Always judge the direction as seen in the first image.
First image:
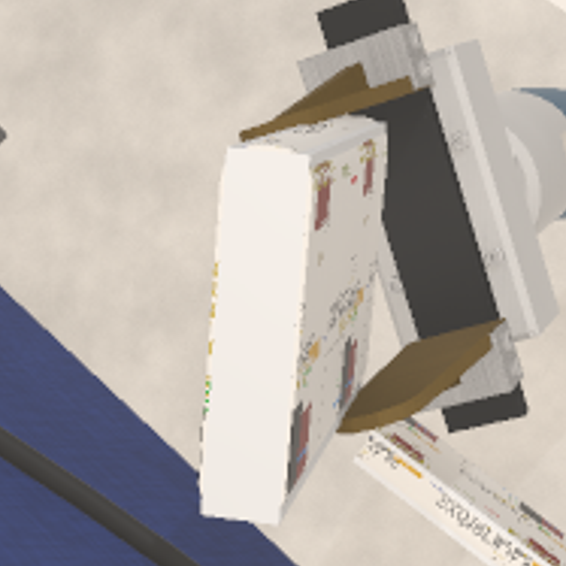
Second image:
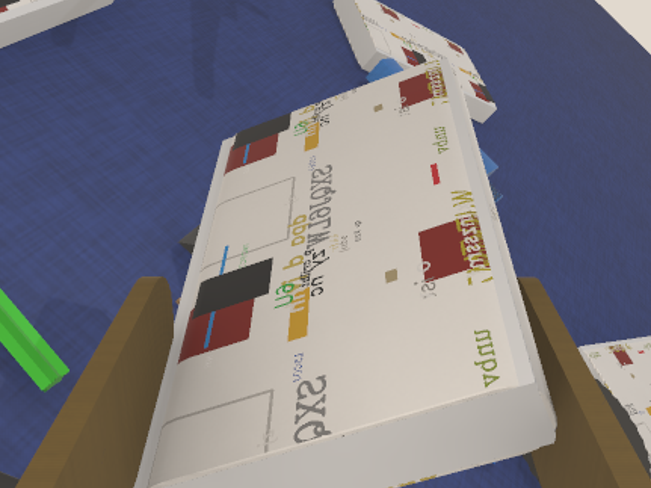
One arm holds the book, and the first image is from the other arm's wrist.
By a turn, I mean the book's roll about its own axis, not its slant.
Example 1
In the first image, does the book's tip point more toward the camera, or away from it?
Toward
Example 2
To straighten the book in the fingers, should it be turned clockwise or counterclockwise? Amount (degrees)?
Counterclockwise, 23 degrees
